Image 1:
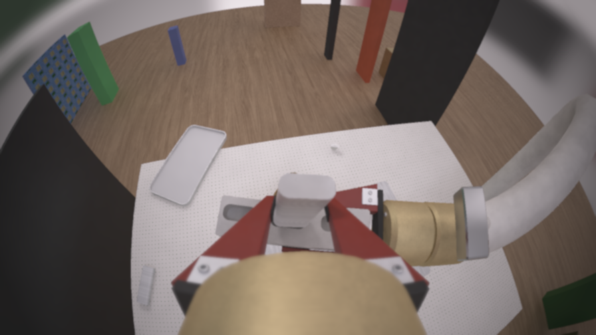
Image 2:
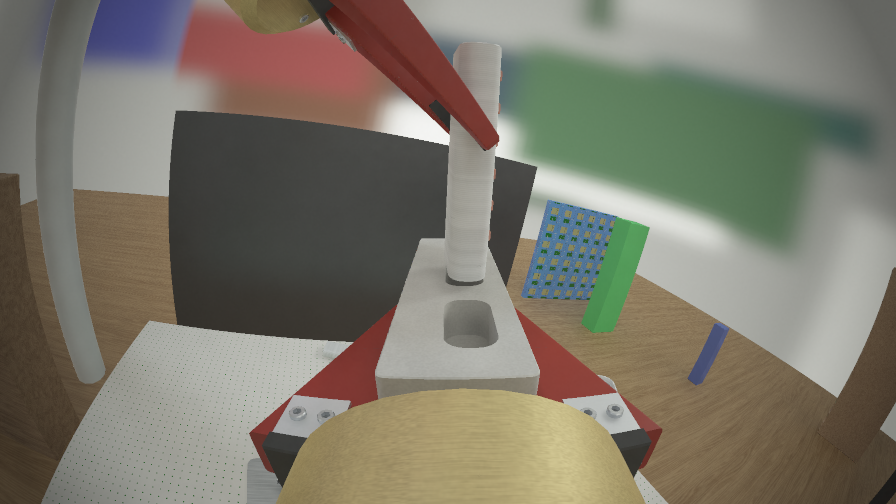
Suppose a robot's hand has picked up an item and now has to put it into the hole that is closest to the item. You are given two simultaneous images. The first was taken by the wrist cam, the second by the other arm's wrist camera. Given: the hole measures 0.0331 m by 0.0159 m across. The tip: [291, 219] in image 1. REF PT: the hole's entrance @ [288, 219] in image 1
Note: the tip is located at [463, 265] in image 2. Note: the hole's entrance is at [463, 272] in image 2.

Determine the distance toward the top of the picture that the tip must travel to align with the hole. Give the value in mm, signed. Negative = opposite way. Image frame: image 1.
0
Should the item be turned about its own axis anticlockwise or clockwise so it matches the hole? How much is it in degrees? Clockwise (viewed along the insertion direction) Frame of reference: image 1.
Clockwise, 5°
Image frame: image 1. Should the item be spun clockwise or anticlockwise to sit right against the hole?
clockwise
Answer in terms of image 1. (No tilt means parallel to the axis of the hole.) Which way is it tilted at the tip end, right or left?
left
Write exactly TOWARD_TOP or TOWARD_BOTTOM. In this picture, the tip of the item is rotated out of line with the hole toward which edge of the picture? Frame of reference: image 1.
TOWARD_BOTTOM
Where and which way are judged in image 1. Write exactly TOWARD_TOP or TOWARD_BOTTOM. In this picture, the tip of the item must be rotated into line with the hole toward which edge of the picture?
TOWARD_TOP
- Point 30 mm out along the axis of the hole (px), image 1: [287, 213]
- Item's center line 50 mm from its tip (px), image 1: [298, 204]
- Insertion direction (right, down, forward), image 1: [-0.01, 0.39, 0.92]
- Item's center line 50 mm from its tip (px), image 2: [470, 146]
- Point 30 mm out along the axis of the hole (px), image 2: [463, 204]
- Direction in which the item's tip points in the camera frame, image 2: [-0.04, 0.93, 0.38]
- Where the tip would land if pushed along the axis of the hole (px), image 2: [463, 274]
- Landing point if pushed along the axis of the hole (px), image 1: [291, 219]
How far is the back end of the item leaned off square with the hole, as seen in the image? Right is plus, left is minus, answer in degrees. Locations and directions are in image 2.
3°
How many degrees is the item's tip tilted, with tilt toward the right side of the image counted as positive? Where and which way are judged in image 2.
-3°
